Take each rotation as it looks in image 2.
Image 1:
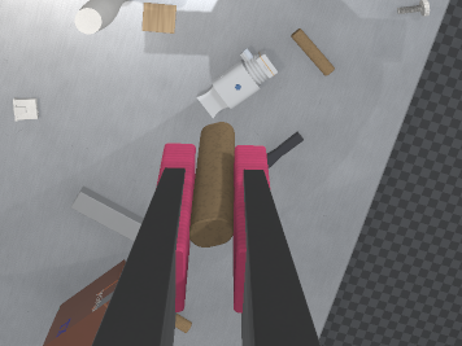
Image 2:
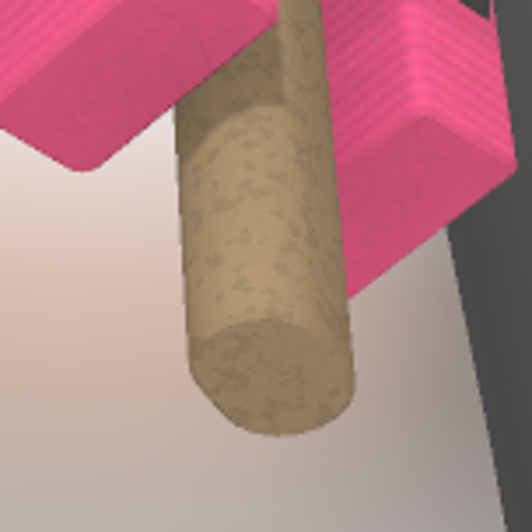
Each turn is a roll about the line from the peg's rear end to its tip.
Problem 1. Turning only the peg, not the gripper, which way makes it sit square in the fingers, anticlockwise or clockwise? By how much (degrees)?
anticlockwise, 18°
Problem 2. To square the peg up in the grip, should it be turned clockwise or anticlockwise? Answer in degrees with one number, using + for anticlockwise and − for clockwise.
18
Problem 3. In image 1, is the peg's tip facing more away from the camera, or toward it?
away
